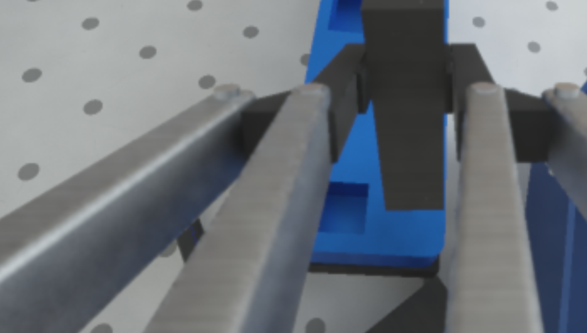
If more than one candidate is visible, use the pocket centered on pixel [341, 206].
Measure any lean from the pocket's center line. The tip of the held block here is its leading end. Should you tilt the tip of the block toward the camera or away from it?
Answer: away

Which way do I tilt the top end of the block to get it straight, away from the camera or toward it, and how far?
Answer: Toward the camera, 18 degrees

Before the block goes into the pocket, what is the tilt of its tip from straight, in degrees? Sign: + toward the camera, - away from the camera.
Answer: +18°

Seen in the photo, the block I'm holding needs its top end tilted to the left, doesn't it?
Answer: No

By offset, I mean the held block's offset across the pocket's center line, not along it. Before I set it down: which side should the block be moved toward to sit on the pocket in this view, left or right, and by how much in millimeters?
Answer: Left, 24.7 millimeters

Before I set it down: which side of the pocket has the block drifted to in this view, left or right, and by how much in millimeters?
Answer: Right, 24.7 millimeters
